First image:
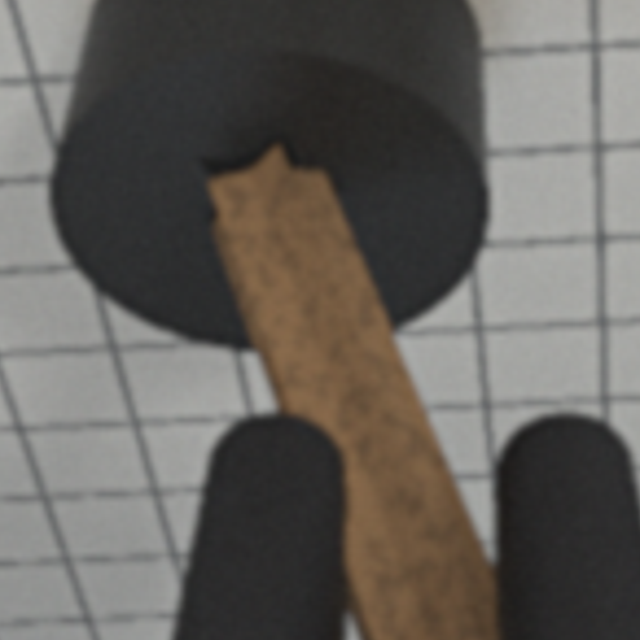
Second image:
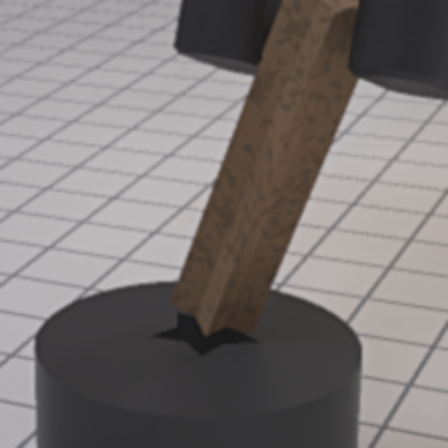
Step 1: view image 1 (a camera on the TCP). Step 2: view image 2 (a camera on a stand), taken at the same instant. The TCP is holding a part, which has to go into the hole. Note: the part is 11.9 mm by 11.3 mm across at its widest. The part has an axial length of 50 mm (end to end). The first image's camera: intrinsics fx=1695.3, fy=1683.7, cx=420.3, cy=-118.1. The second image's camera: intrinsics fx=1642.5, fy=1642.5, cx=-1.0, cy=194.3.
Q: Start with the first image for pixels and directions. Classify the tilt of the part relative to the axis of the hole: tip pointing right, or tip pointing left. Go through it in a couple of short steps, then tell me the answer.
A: Tip at (261, 189)
30 mm back along its center line: (365, 457)
If it were straight, that would be at (233, 459)
The difference has a component of 132.9 px right
At about 12.19 px/mm, that's 132.9 / 12.19 = 10.9 mm
Its tail end leans asin(10.9 / 30) = 21° that way, so its tip points left
Final answer: Left
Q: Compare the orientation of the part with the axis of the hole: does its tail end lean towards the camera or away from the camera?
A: Away
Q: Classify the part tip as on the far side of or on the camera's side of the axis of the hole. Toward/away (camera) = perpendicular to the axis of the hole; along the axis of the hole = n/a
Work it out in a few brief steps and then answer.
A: The first image: tip at (261, 189), hole at (266, 188)
The second image: tip at (212, 310), hole at (206, 332)
Let g be the gap along the axis, d the offset away from the first image's camera, and s the offset to the right in the first image
s ≈ -0.5 mm
In the first image it looks 0.1 mm out along the axis: 0.73 g + 0.69 d = 0.1
In the second image it looks 2.9 mm out along the axis: 0.91 g - 0.35 d - 0.22 s = 2.9
Solving: g = 2.2 mm, d = -2.2 mm
Final answer: Camera's side
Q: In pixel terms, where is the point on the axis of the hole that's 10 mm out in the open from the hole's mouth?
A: (258, 267)
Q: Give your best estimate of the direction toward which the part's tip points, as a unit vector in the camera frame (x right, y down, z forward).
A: [-0.36, -0.62, 0.70]
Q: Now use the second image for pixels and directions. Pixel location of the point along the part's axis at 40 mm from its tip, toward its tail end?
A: (310, 63)
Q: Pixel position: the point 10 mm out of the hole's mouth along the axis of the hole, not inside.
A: (207, 263)
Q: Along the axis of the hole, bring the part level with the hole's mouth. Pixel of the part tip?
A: (212, 325)
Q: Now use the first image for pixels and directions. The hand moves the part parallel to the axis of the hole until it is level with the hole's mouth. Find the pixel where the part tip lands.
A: (262, 172)
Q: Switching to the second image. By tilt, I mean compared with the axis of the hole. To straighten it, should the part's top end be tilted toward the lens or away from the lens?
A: Away from the lens, 14 degrees.
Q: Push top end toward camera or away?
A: away
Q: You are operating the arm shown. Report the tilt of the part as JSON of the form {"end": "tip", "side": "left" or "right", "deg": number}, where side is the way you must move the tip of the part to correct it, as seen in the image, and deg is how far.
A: {"end": "tip", "side": "right", "deg": 17}
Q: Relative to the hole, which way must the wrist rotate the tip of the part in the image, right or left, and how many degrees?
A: Right, 17 degrees
